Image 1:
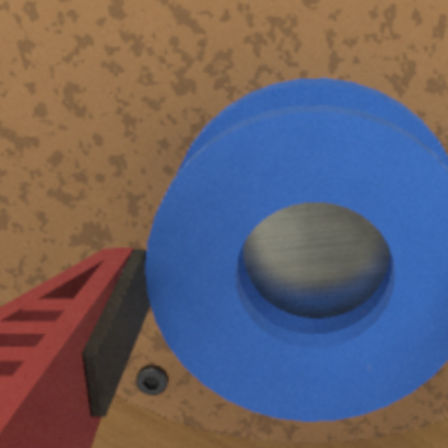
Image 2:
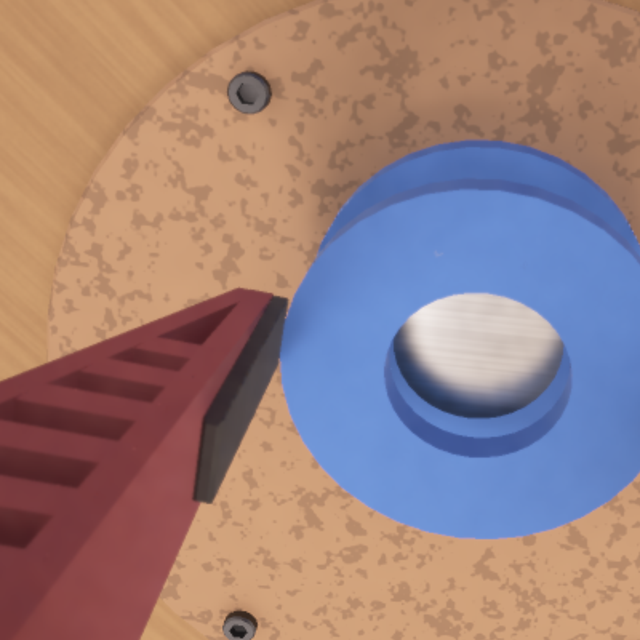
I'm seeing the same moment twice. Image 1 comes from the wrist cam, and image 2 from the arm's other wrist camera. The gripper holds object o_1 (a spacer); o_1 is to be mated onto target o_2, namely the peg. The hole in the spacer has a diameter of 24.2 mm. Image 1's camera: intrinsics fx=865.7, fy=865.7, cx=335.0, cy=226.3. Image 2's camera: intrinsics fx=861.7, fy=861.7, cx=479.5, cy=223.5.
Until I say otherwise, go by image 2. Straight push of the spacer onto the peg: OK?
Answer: Yes. It's lined up and straight, so guide it straight on.
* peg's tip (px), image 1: [316, 253]
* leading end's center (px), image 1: [315, 265]
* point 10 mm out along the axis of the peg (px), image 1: [316, 281]
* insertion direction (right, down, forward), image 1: [-0.02, -0.38, 0.92]
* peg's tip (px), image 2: [478, 344]
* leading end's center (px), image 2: [479, 360]
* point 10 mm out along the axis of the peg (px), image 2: [476, 381]
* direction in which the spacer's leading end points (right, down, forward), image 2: [0.05, -0.35, 0.93]
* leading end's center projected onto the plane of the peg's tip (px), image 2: [480, 345]
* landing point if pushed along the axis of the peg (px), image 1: [315, 253]
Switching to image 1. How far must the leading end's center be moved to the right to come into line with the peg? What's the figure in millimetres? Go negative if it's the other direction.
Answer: 0
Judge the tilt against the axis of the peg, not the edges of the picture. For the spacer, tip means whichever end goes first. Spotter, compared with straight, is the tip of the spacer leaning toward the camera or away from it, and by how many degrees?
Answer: Away from the camera, 1.7°
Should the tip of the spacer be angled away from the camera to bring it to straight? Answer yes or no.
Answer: no
